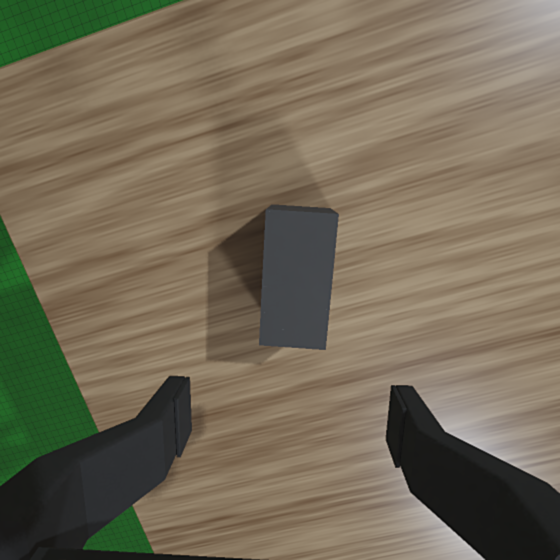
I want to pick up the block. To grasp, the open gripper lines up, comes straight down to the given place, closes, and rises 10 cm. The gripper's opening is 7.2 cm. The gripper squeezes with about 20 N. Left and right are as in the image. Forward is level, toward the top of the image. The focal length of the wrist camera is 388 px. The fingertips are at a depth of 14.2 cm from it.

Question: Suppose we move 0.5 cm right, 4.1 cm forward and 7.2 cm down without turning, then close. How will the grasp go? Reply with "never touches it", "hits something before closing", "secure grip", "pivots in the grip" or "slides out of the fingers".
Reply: never touches it

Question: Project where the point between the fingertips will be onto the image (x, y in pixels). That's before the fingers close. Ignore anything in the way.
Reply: (300, 261)

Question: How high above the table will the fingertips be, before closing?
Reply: 5.4 cm
